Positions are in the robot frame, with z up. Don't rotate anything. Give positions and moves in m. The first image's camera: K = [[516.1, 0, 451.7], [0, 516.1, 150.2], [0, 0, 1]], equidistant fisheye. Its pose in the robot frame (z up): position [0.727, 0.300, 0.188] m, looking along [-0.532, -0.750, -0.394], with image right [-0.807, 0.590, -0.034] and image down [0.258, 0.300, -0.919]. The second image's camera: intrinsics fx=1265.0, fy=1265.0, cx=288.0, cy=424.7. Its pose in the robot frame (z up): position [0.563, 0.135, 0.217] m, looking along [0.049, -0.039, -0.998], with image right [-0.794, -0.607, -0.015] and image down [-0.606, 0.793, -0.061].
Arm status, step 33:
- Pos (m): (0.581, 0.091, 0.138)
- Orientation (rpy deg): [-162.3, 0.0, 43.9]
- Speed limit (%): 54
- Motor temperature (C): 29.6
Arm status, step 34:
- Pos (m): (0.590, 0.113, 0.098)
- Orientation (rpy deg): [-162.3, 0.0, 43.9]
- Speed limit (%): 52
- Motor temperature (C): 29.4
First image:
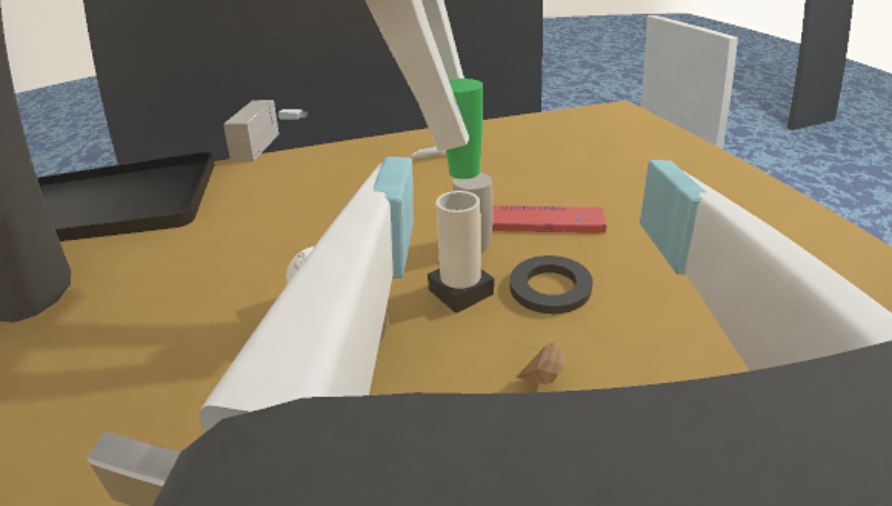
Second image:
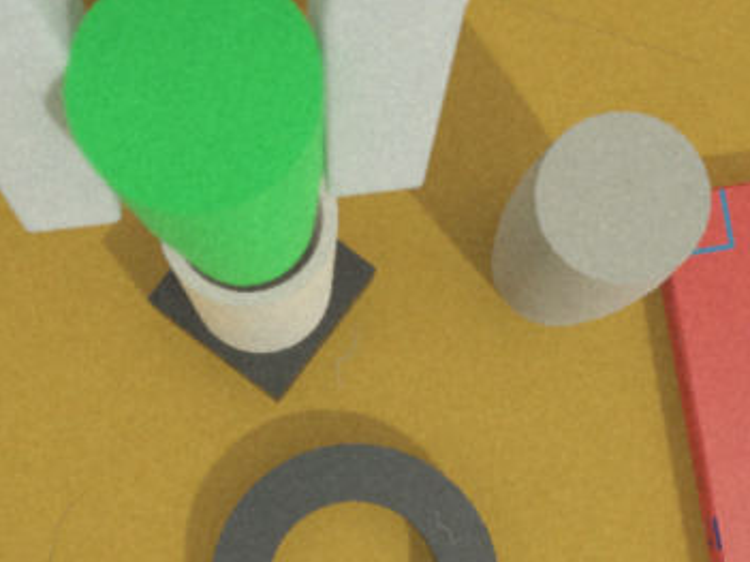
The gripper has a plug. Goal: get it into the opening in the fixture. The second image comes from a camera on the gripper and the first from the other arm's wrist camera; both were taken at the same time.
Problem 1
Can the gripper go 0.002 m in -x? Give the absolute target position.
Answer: (0.588, 0.113, 0.098)
